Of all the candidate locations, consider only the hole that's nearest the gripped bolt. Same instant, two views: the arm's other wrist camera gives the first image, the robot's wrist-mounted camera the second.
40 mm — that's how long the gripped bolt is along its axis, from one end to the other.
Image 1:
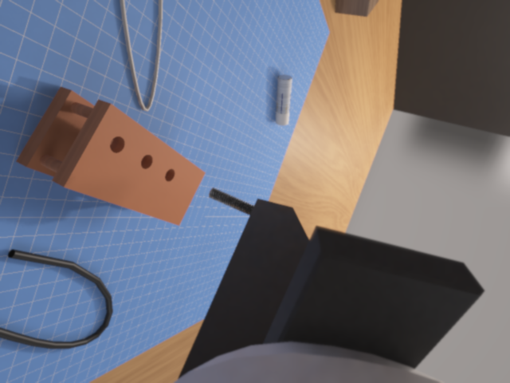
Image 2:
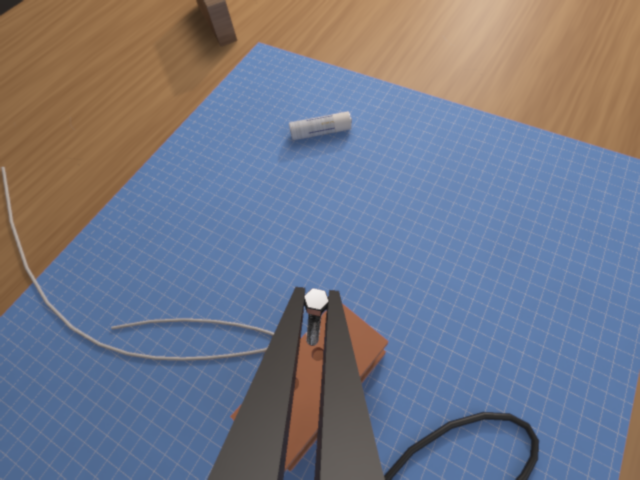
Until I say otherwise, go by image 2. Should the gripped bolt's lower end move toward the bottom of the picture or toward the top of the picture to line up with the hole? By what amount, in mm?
down, 0.3 mm
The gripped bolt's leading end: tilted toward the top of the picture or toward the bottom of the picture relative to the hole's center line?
down
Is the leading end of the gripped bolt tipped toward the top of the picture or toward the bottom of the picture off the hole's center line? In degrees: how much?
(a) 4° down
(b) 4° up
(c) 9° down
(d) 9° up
c
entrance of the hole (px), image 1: (170,175)
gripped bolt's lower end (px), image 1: (211,192)
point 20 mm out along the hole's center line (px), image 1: (198,187)
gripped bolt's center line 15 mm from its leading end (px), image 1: (237,204)
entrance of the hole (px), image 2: (318,353)
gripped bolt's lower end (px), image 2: (312,340)
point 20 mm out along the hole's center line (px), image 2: (314,345)
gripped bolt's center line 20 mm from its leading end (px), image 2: (314,321)
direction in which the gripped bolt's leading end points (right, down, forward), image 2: [-0.07, 0.62, 0.78]
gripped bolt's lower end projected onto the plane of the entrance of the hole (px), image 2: (318,353)
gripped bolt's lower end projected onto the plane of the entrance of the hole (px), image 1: (170,175)
